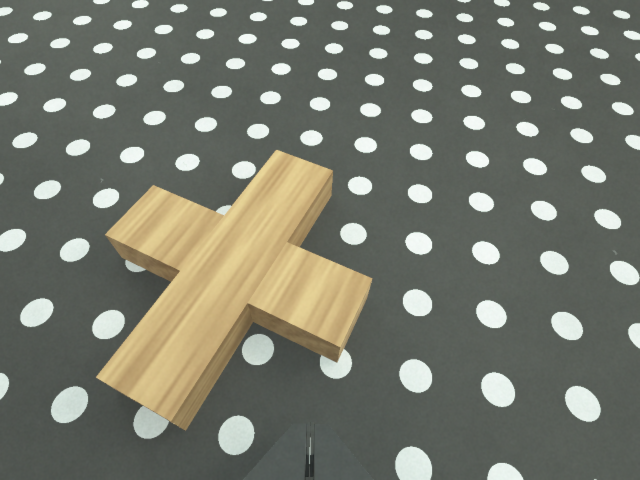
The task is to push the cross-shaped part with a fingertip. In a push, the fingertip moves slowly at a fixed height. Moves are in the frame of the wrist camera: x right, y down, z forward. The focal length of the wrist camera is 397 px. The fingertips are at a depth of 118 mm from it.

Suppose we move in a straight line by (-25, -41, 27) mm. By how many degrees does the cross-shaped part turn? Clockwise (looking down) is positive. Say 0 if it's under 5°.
0
